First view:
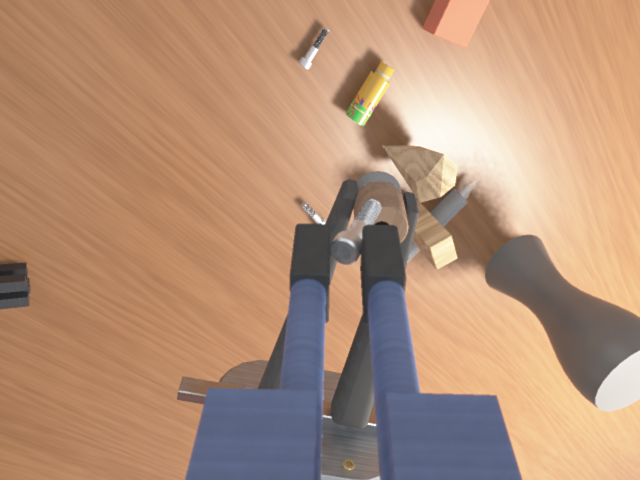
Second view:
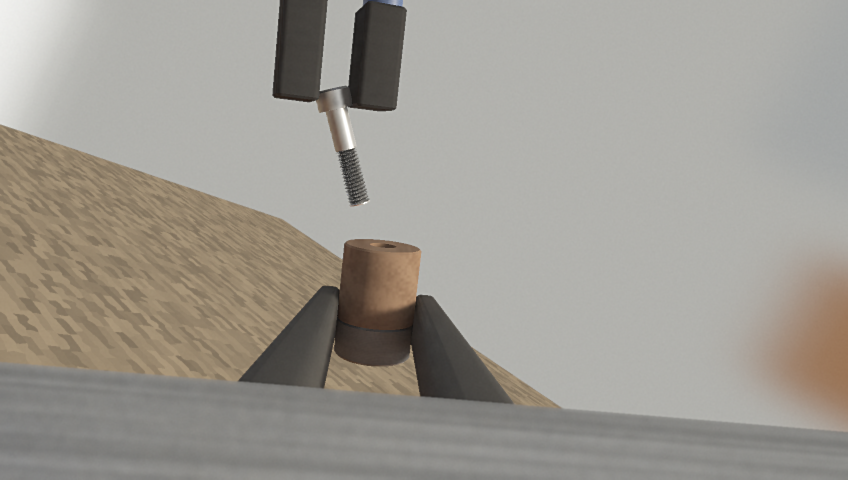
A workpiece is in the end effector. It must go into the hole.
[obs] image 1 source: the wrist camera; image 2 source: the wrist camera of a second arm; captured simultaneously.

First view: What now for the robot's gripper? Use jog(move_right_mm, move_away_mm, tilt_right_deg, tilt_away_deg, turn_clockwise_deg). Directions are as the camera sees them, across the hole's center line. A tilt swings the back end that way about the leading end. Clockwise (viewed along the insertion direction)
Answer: jog(1.6, 12.2, 19, 4, 0)
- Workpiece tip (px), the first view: (373, 206)
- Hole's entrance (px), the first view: (381, 229)
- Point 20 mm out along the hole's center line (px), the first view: (386, 266)
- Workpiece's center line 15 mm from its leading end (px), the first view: (357, 231)
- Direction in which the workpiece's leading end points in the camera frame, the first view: [0.36, -0.49, 0.80]
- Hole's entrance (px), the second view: (383, 245)
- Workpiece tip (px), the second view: (359, 203)
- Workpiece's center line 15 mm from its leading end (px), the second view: (343, 138)
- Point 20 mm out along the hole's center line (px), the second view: (393, 150)
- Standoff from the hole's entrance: 7.3 mm
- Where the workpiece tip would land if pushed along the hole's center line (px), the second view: (356, 235)
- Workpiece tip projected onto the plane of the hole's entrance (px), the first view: (371, 194)
